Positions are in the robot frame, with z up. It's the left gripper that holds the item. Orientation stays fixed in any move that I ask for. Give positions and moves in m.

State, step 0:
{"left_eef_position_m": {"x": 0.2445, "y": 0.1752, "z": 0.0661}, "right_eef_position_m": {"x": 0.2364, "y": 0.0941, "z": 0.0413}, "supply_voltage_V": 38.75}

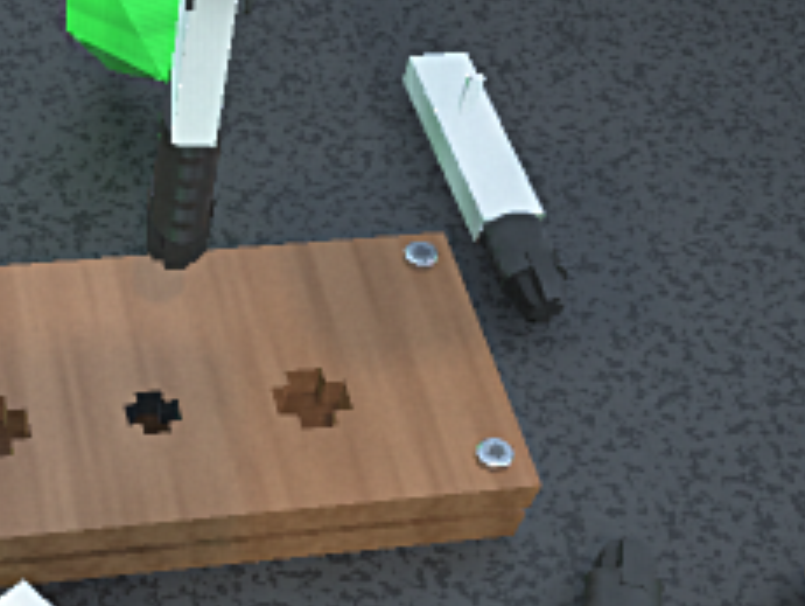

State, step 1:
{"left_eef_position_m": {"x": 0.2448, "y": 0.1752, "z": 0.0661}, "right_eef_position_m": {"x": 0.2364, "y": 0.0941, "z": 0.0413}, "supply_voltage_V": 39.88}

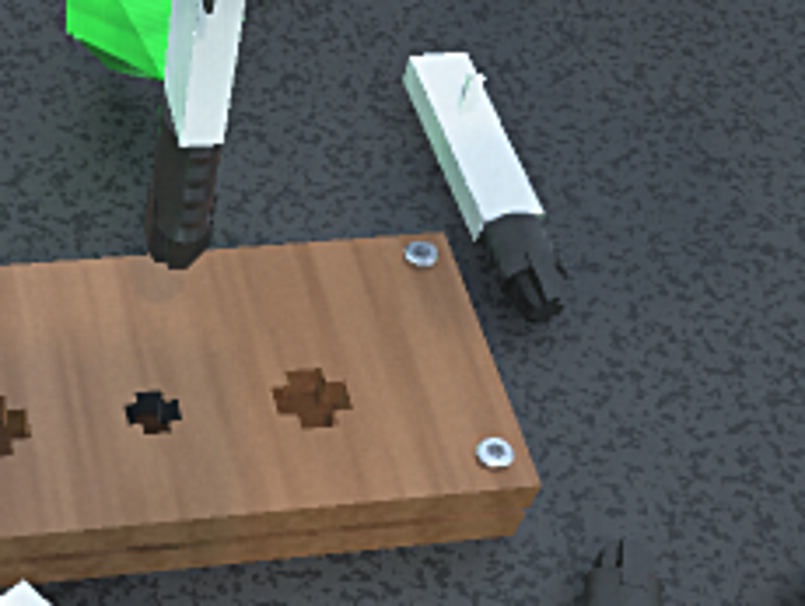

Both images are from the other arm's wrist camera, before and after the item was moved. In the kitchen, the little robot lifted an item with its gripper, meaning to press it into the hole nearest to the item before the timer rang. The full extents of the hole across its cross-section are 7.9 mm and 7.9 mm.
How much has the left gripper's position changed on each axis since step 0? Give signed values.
{"x": 0.0003, "y": 0.0000, "z": 0.0000}
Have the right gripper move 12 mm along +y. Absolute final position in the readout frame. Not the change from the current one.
{"x": 0.2364, "y": 0.1061, "z": 0.0413}
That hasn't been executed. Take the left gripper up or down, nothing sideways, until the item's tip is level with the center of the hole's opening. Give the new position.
{"x": 0.2448, "y": 0.1752, "z": 0.0386}
